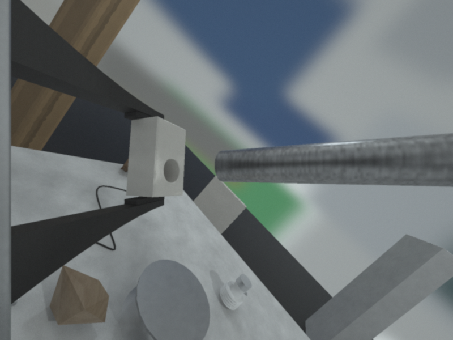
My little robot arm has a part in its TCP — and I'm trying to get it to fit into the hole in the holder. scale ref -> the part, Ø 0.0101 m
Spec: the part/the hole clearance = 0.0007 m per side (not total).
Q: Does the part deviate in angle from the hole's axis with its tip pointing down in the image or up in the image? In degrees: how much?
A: 0.5° down

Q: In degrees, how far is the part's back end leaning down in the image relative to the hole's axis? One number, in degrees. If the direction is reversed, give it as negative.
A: -0.5

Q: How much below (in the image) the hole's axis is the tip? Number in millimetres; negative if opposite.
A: -2

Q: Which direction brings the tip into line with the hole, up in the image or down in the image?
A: Down

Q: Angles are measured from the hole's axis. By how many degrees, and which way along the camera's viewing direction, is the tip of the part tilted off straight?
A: 7.8° away from the camera

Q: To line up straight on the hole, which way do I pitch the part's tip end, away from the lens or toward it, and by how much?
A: Toward the lens, 7.8°

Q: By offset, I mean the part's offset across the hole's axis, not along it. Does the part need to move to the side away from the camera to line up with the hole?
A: Yes

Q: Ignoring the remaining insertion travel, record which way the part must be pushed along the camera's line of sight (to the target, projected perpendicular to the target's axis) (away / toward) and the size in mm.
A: Away, 18 mm
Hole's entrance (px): (172, 170)
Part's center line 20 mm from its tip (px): (286, 164)
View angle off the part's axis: 58.4°
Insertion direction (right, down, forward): [-0.92, 0.01, 0.39]
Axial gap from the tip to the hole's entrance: 34 mm
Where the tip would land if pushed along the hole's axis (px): (143, 167)
